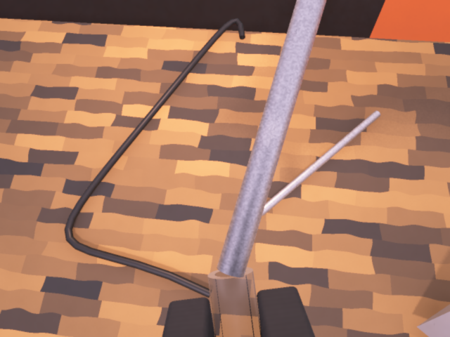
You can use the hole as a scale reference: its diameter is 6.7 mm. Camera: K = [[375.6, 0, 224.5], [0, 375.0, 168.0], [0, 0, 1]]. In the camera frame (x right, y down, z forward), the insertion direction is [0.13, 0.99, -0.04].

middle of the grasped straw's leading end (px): (230, 271)
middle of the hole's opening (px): (230, 272)
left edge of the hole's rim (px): (214, 274)
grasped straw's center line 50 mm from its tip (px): (301, 35)
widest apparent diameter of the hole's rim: 31 px
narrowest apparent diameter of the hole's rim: 7 px
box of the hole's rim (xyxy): [214, 268, 245, 276]
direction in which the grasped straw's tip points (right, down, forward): [-0.29, 0.96, 0.00]
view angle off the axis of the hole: 77°
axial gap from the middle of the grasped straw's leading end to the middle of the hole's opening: 1.3 mm
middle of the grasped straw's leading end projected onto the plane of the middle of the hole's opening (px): (231, 278)
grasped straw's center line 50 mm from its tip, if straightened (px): (199, 30)
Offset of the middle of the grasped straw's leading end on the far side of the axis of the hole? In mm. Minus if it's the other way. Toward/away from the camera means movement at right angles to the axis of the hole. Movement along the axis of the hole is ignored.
-4.9
